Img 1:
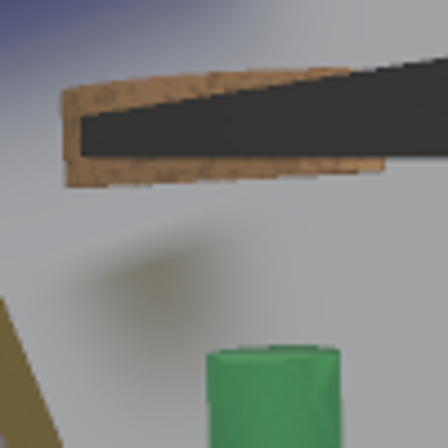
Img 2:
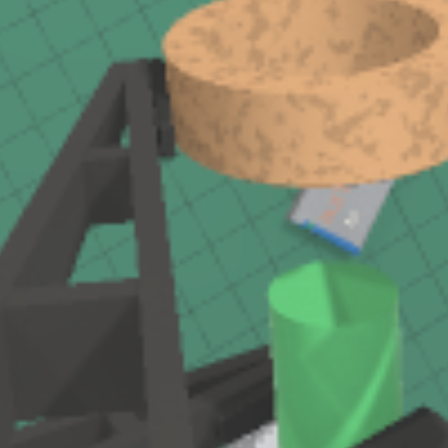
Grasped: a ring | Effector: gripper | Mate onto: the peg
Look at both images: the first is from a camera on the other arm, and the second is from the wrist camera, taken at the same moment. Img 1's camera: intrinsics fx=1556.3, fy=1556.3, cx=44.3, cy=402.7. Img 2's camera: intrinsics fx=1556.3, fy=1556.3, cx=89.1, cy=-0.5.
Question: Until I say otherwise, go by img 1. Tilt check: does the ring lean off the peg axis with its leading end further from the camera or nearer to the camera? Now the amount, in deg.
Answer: 0.0°
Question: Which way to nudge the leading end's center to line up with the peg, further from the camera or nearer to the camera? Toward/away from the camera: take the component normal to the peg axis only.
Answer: Nearer
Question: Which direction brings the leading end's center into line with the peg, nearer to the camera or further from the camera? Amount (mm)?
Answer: 2.6 mm nearer
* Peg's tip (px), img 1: (272, 352)
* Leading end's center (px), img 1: (223, 180)
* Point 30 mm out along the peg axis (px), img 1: (262, 76)
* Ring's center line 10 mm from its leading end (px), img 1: (219, 88)
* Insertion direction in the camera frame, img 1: [0.05, 0.99, 0.13]
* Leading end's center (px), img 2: (325, 119)
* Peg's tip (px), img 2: (332, 292)
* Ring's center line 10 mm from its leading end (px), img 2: (320, 37)
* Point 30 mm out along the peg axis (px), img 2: (318, 47)
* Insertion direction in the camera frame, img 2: [0.10, 0.94, 0.32]
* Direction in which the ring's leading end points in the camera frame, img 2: [0.10, 0.94, 0.32]
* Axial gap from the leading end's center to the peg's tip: 19.1 mm
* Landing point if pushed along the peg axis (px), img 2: (334, 269)
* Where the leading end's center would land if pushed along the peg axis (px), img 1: (229, 352)
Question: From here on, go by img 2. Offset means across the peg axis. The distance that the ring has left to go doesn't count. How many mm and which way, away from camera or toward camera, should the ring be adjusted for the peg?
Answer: 5.3 mm toward the camera.
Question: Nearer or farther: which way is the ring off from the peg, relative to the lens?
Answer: Farther
